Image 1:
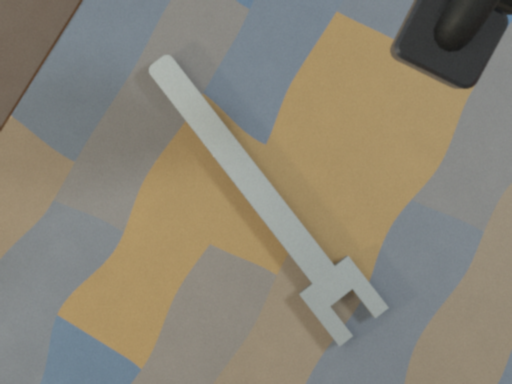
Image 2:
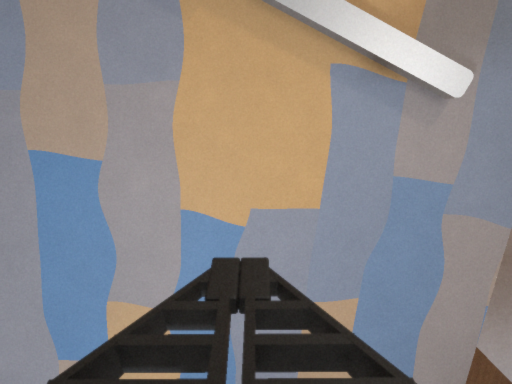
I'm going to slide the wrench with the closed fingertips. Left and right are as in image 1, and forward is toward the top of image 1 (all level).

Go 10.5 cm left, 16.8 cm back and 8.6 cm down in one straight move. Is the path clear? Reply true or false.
true
